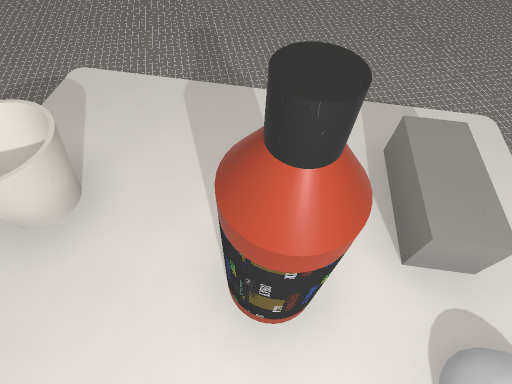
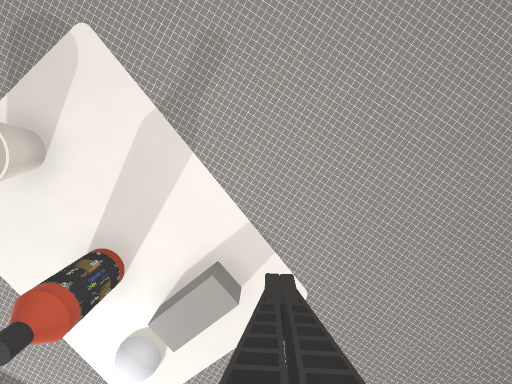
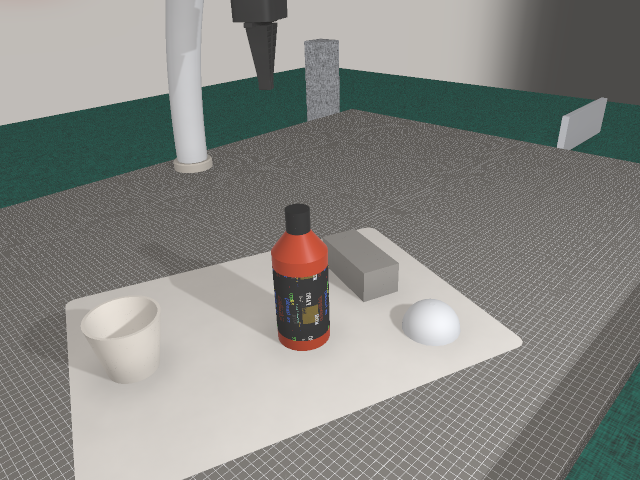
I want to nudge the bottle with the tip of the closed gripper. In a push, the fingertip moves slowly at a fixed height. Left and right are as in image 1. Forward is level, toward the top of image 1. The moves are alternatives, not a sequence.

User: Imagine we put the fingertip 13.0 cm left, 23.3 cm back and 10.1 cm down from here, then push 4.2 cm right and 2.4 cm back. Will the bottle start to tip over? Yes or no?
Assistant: Yes

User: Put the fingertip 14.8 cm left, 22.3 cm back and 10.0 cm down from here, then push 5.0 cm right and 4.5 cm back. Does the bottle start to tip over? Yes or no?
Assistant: Yes
